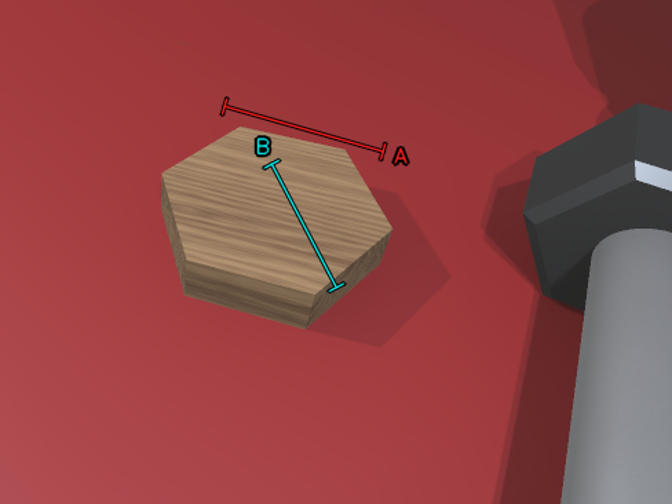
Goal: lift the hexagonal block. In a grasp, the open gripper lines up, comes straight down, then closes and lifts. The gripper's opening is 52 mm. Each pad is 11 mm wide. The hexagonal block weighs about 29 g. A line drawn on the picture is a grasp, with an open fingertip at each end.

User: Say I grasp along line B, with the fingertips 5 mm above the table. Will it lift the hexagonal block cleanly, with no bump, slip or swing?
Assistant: No
